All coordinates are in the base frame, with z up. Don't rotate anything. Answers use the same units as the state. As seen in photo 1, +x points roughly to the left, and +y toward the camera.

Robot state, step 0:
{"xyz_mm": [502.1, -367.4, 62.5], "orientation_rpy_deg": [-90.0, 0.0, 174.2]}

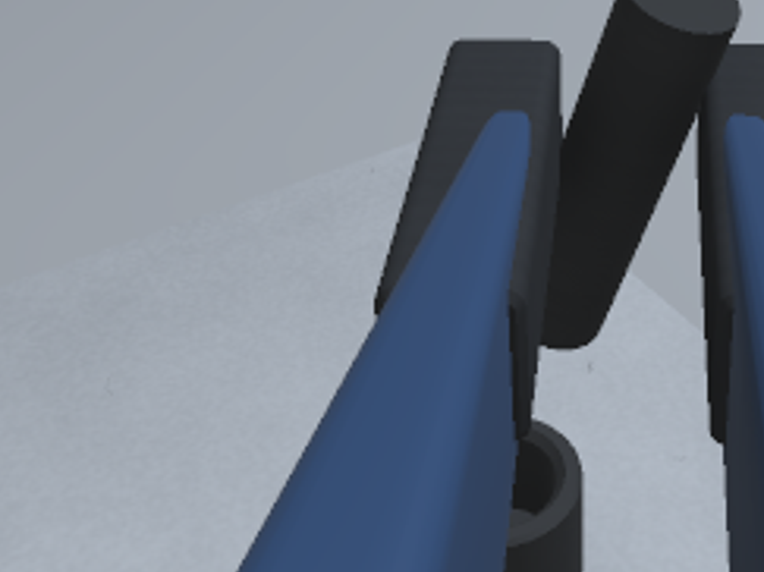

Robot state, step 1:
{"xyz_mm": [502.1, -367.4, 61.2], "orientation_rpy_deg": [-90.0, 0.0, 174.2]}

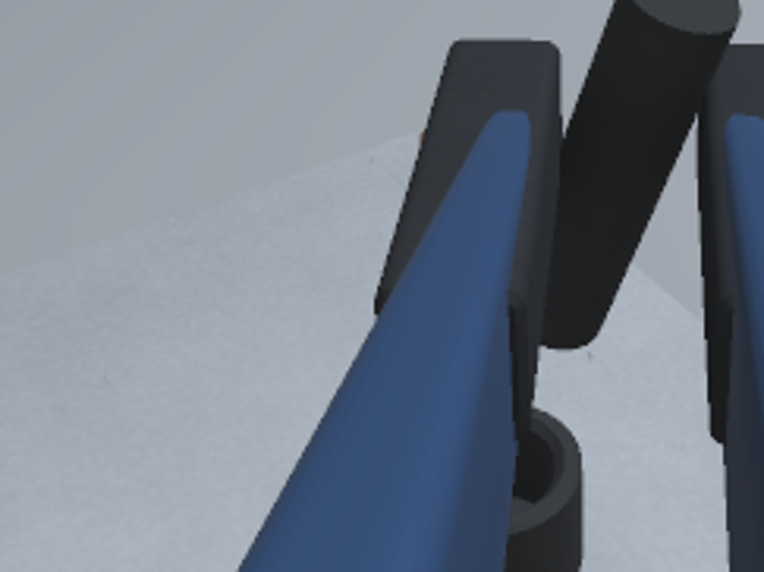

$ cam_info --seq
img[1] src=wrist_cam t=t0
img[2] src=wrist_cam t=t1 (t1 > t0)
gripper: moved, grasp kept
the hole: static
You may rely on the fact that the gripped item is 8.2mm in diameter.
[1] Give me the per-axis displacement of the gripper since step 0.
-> [0.0, 0.0, -1.3]
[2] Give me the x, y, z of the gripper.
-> [502.1, -367.4, 61.2]
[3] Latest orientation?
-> [-90.0, 0.0, 174.2]
